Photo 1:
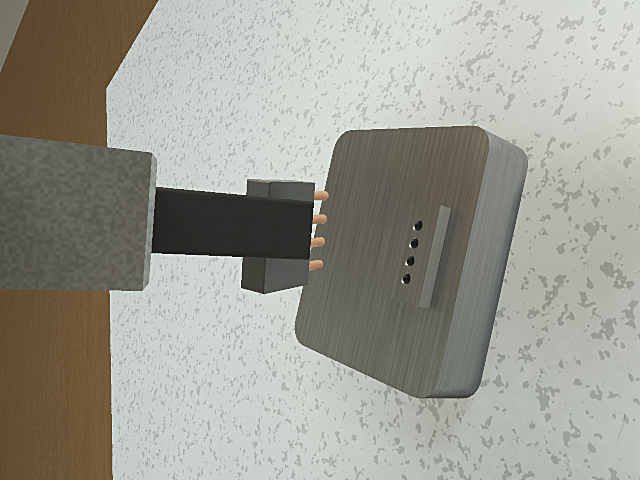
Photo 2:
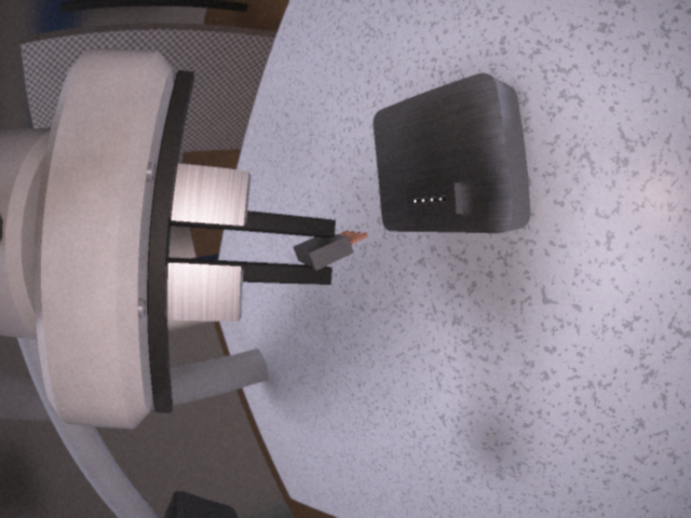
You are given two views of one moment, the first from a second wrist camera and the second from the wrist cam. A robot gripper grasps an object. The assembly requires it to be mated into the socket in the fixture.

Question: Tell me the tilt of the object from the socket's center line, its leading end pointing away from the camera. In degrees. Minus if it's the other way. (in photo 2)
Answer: -13

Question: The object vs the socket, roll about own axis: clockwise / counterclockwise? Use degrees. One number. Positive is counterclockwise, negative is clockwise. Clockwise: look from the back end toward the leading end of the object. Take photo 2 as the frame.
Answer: 0

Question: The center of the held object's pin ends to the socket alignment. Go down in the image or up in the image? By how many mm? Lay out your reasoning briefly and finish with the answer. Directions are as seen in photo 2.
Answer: Leading end at (357, 233), socket at (429, 200)
Gap along the axis ≈ 41.3 mm
Pushed straight in, it lands at (430, 223)
Its miss has a component of 23.2 px down in the image
Scale that way ≈ 2.25 px/mm
Offset = 23.2 / 2.25 = 10.3 mm
Answer: 10.3 mm up

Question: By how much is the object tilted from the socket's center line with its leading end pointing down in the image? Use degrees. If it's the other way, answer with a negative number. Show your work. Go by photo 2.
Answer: Leading end at (357, 233)
20 mm back along its center line: (307, 255)
If it were straight, that would be at (308, 240)
The difference has a component of 16.0 px down in the image
At about 2.96 px/mm, that's 16.0 / 2.96 = 5.4 mm
Its back end leans asin(5.4 / 20) = 16° that way, so its leading end points up in the image
Answer: -16

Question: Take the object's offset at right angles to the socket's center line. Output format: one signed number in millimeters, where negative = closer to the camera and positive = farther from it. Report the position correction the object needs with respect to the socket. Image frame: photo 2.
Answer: -0.7
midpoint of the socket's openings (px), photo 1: (411, 252)
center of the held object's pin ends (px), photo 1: (322, 230)
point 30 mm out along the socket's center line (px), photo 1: (331, 232)
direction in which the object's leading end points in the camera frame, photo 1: [0.59, -0.07, 0.80]
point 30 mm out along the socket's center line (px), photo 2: (378, 203)
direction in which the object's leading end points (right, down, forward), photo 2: [0.86, -0.41, 0.31]
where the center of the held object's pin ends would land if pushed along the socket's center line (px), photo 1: (440, 259)
